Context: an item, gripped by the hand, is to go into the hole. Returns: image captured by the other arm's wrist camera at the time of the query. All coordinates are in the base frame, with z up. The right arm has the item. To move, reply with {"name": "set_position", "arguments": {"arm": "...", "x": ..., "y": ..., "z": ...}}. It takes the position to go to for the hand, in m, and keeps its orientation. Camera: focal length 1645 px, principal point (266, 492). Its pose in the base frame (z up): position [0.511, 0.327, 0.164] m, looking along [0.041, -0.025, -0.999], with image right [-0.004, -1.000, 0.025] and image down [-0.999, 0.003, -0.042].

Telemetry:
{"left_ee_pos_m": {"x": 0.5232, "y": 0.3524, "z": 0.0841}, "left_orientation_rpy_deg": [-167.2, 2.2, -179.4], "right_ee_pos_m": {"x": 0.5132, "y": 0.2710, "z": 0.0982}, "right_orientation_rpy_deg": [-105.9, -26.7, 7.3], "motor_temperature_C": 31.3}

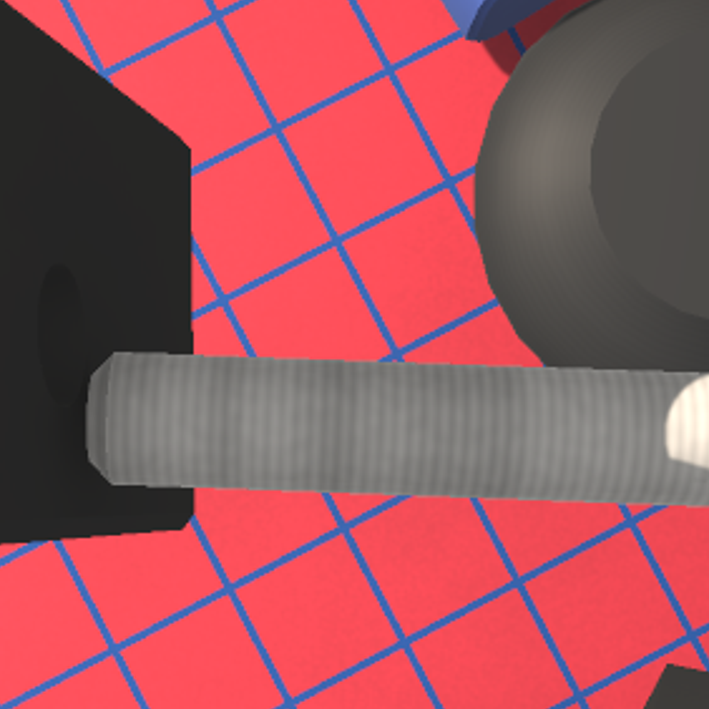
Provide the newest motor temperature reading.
31.3 C
